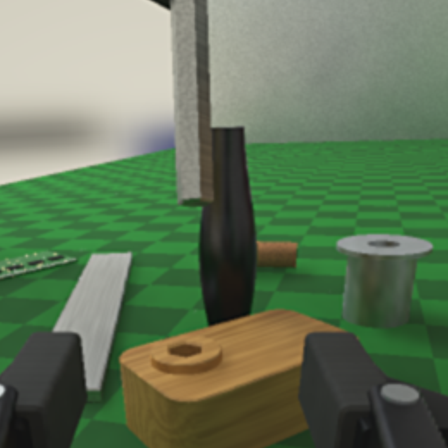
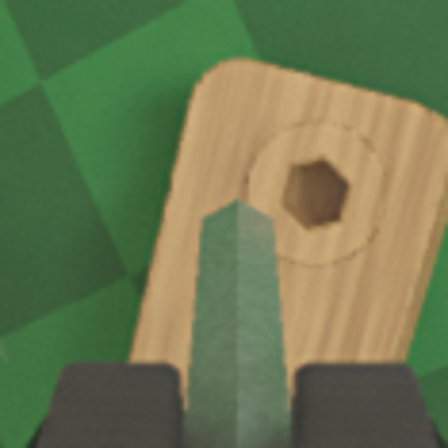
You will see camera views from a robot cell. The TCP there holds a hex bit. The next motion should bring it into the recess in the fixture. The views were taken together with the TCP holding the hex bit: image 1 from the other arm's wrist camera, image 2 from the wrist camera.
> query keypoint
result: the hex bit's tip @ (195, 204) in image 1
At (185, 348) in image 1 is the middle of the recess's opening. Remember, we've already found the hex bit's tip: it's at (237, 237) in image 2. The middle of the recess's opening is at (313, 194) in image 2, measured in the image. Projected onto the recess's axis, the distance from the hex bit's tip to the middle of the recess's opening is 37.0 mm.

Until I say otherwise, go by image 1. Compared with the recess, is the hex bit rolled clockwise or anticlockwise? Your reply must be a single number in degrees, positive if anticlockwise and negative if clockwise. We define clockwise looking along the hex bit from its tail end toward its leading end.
13.0
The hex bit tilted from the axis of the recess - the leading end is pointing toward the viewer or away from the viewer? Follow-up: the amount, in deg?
20.7° toward
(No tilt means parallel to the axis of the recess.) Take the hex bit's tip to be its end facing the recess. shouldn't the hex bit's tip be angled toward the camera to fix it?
no
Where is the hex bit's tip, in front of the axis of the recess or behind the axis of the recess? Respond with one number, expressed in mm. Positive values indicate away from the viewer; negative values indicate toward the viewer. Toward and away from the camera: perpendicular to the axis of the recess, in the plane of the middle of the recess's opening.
2
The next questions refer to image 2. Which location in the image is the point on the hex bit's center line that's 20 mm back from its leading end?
(237, 301)
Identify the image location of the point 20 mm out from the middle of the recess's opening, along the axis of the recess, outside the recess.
(282, 195)
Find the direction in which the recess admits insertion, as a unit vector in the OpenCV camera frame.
[0.24, -0.21, 0.95]
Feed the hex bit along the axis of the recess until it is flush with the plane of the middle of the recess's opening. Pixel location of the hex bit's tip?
(303, 226)
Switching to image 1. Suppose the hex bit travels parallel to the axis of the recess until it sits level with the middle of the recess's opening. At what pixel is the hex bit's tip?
(200, 344)
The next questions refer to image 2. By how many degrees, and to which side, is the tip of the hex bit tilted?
13.7° to the left
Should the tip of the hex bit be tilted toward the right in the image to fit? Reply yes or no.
yes
